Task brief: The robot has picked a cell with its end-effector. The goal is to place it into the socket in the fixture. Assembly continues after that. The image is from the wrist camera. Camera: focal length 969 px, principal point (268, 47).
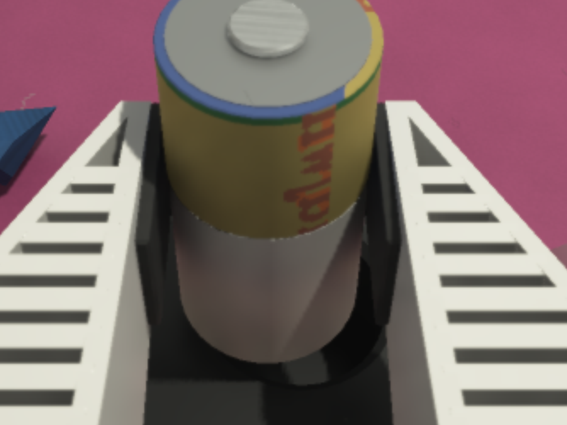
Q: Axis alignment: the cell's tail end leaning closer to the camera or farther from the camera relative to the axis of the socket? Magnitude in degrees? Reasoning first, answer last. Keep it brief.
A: If it were straight, the cell would be seen about 32° from end-on
It's seen about 33° from end-on
Its tail end leans 33 - 32 = 1° farther from the camera, so its leading end points closer to the camera
So: Farther, 1 degree

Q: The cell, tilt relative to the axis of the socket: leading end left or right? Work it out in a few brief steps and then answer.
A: Leading end at (268, 283)
50 mm back along its center line: (268, 31)
If it were straight, that would be at (285, 39)
The difference has a component of 18.1 px left
At about 8.91 px/mm, that's 18.1 / 8.91 = 2.0 mm
Its tail end leans asin(2.0 / 50) = 2° that way, so its leading end points right
So: Right

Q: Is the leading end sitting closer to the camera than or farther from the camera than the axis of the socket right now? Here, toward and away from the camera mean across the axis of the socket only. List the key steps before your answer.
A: Leading end at (268, 283), socket at (297, 296)
Gap along the axis ≈ 4.3 mm
Pushed straight in, it lands at (267, 299)
Its miss has a component of 6.0 px closer to the camera
Scale that way ≈ 5.83 px/mm
Offset = 6.0 / 5.83 = 1.0 mm
So: Closer
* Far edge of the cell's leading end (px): (275, 213)
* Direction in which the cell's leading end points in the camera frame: [0.00, 0.73, 0.68]
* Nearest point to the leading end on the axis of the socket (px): (299, 280)
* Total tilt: 3 degrees
